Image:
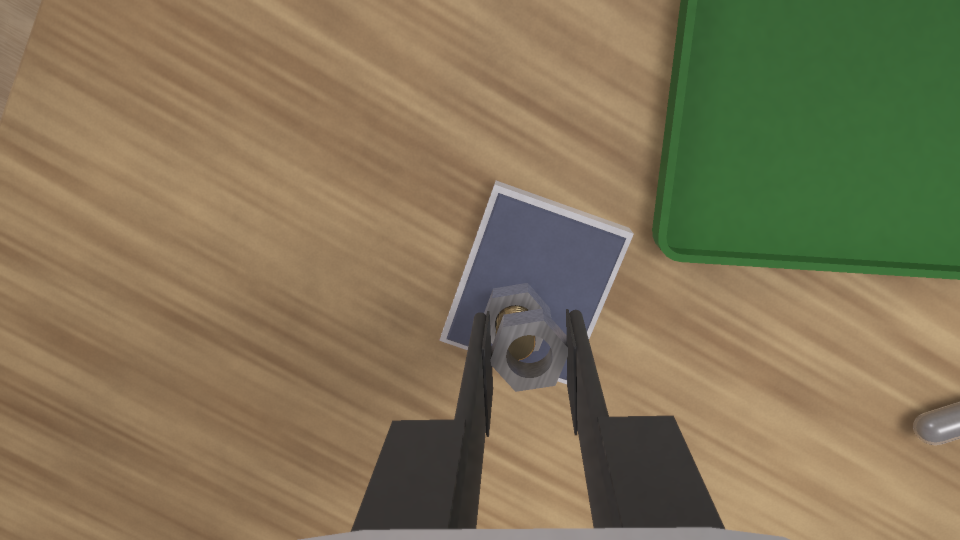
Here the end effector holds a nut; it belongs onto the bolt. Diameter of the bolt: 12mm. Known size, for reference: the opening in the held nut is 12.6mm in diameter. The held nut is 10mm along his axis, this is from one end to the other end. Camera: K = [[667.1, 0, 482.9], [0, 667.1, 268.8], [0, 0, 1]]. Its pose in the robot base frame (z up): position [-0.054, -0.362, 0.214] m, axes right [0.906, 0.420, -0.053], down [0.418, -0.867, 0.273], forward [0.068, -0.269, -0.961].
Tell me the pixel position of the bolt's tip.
(515, 342)

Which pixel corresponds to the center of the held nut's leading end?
(528, 342)

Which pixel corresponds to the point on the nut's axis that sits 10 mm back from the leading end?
(529, 356)

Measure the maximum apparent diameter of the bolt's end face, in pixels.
40 px

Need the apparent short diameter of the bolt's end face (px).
37 px

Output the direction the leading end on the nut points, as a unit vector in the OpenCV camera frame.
[0.05, -0.27, 0.96]

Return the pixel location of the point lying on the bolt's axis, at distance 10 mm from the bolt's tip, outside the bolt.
(514, 356)

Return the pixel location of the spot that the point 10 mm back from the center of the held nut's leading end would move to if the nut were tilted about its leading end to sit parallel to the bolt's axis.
(529, 356)

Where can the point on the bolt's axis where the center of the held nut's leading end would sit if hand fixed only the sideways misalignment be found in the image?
(515, 342)

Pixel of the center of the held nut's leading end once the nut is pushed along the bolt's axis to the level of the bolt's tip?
(528, 342)

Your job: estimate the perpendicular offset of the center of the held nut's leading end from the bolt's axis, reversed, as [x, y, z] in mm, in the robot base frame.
[-3.5, -1.8, 0.0]

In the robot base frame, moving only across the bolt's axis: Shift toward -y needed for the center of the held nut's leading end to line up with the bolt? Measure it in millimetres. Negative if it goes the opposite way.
1.8

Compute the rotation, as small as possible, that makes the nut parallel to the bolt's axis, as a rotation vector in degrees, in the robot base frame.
[0, 0, 0]
